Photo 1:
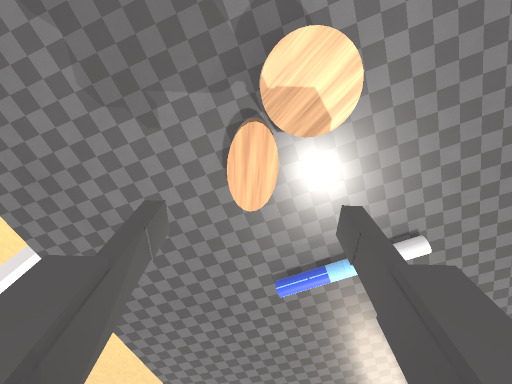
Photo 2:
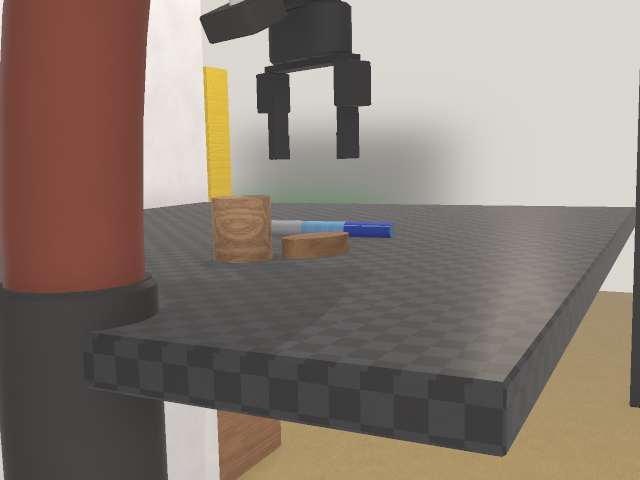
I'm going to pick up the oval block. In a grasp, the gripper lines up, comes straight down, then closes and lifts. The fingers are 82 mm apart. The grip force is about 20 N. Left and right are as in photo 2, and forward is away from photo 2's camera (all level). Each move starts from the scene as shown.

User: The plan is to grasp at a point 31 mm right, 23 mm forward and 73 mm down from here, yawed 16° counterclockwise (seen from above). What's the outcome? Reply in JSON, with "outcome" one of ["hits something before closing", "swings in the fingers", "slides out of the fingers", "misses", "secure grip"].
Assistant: {"outcome": "slides out of the fingers"}

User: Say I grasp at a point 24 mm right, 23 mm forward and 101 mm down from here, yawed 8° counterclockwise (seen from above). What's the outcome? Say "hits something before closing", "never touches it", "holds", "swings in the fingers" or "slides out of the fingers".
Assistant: hits something before closing

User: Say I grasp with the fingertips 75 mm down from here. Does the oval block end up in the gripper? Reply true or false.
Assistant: true

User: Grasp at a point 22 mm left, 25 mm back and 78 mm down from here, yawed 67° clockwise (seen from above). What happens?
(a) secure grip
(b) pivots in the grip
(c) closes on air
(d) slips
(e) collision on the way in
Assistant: e

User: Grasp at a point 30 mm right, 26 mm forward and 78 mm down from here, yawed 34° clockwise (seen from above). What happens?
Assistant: A finger catches its edge, and pushes it aside.

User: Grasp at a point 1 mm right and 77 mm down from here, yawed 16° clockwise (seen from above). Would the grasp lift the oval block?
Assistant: Yes.

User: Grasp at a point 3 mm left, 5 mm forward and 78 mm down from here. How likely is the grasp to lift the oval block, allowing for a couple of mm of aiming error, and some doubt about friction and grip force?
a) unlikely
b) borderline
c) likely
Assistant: c

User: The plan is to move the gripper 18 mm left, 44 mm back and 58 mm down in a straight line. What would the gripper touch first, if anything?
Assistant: The cylinder

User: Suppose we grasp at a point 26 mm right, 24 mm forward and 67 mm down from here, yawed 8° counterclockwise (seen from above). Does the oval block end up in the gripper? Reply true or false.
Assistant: false

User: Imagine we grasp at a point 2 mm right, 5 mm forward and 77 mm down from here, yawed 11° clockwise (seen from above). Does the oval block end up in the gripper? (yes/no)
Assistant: yes
